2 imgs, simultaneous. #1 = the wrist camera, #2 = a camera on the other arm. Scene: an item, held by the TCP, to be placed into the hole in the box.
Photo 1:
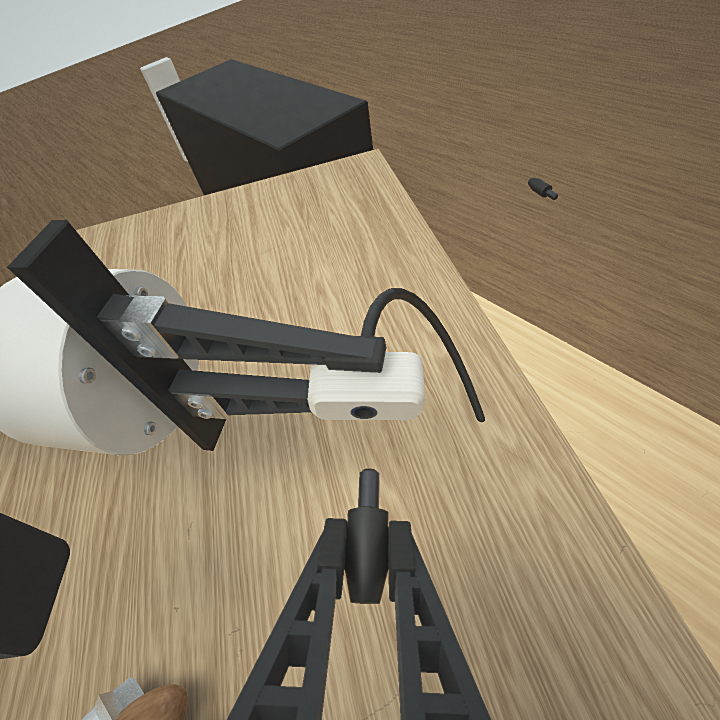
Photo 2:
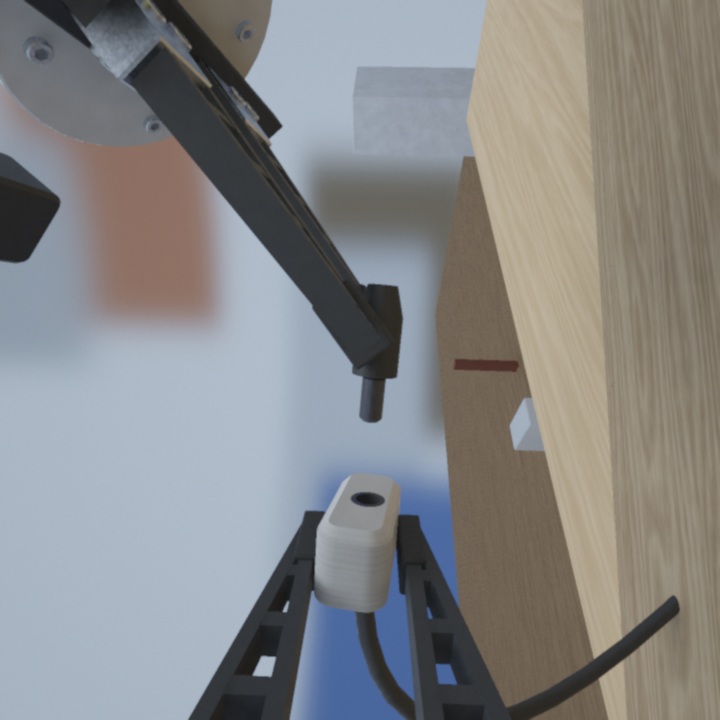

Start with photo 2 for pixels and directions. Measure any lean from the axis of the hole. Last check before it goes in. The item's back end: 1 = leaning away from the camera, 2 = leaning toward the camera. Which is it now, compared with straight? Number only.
2
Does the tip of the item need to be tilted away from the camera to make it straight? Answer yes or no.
no
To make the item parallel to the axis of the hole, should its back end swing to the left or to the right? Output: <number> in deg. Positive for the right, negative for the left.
-2
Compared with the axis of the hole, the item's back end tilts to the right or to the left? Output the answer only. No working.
right
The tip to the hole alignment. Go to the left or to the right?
right
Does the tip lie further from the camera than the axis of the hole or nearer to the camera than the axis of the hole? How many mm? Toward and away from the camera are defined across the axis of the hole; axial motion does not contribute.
1.9 mm further
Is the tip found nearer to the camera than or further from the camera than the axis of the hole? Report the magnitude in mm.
1.9 mm further
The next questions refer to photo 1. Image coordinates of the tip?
(369, 470)
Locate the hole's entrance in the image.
(363, 412)
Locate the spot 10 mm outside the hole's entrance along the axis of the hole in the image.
(363, 443)
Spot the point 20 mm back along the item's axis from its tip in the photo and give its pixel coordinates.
(366, 550)
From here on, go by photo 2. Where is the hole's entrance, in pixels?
(367, 499)
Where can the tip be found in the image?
(370, 420)
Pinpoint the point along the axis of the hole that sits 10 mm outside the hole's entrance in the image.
(370, 458)
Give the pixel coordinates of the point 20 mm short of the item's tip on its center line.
(378, 335)
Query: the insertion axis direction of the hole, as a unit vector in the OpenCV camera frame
[-0.06, 0.99, 0.11]
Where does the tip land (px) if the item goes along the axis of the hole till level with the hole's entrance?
(365, 495)
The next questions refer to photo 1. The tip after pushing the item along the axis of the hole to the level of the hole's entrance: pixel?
(369, 411)
